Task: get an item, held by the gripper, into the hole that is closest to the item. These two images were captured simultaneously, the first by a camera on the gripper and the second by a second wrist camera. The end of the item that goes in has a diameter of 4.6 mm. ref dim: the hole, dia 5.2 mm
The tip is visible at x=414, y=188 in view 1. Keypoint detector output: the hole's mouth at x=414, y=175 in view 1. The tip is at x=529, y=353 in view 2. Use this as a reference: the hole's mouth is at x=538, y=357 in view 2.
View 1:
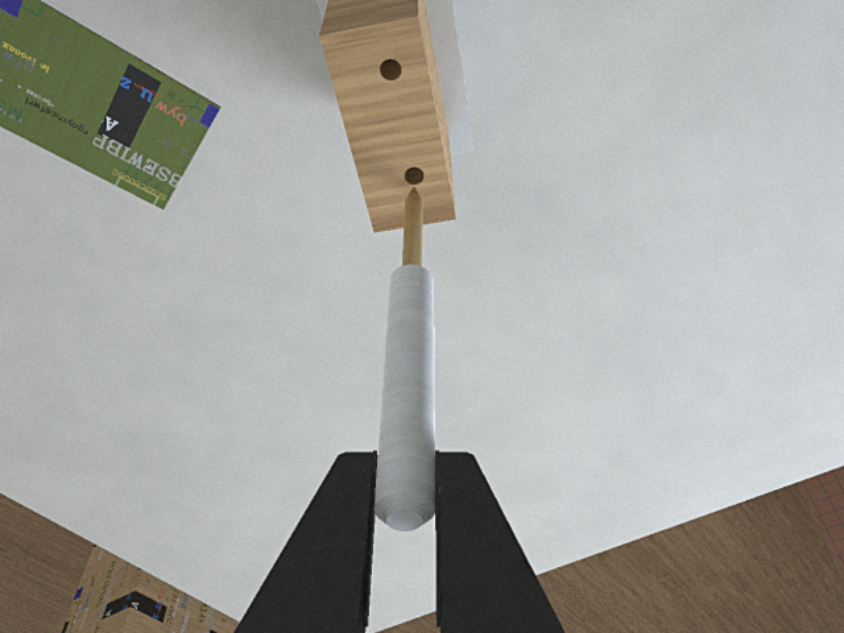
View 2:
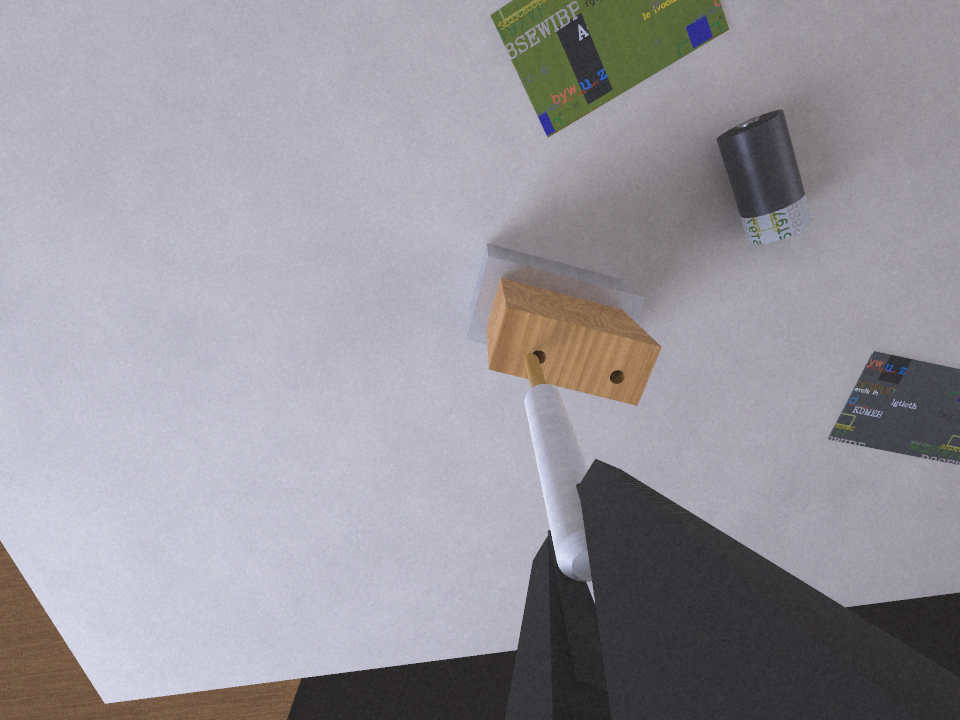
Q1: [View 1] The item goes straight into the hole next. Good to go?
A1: Not yet. Move the item 3.5 mm toward the viewer. Then guide it straight in.
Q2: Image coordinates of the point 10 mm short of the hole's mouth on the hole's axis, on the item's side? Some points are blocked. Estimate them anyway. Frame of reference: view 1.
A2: x=414, y=196
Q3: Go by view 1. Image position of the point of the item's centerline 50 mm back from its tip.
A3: x=410, y=314
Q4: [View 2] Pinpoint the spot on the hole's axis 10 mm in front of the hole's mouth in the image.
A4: x=541, y=368
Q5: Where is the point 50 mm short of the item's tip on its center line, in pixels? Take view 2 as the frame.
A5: x=548, y=419
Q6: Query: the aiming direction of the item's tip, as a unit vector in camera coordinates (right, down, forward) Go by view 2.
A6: [0.00, -0.33, 0.94]
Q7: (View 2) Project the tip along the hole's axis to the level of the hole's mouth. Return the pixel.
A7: x=529, y=353
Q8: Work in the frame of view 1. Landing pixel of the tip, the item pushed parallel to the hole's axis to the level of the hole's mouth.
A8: x=414, y=187
